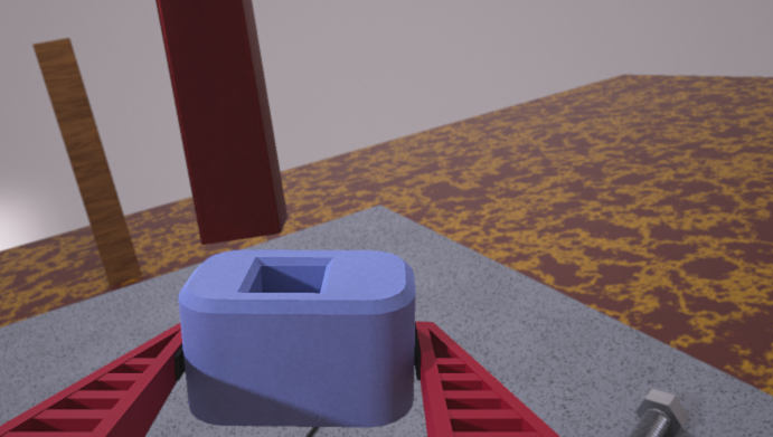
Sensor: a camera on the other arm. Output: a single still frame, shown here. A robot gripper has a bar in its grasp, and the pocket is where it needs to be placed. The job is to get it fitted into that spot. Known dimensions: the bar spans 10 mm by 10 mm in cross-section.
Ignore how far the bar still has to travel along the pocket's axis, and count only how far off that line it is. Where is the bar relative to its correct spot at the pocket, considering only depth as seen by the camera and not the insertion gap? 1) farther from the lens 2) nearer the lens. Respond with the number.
2
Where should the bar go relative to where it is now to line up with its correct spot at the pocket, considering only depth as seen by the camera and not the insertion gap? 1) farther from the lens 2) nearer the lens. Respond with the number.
1
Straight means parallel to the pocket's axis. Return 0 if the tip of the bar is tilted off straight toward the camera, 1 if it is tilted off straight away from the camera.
0
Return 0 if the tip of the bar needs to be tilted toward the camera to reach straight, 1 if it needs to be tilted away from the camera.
1
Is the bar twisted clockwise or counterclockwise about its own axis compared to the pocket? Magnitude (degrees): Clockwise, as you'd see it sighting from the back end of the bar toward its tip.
counterclockwise, 4 degrees
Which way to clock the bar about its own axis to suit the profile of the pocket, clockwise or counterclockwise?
clockwise
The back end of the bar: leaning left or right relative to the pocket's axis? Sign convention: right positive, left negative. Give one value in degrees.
-6
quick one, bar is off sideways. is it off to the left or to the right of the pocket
to the left
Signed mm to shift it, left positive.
-6 mm
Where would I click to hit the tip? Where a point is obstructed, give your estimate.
(246, 229)
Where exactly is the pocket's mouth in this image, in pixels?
(288, 273)
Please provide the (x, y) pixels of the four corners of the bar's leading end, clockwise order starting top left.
(216, 226), (288, 215), (280, 233), (199, 245)
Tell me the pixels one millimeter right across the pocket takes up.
6.0
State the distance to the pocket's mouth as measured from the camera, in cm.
10.9 cm
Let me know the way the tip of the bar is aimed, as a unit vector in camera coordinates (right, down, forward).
[0.14, 0.98, 0.15]
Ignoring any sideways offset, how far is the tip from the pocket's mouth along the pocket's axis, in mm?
16 mm
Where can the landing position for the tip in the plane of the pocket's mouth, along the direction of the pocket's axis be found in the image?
(253, 338)
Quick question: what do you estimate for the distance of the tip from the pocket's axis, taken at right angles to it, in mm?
21 mm
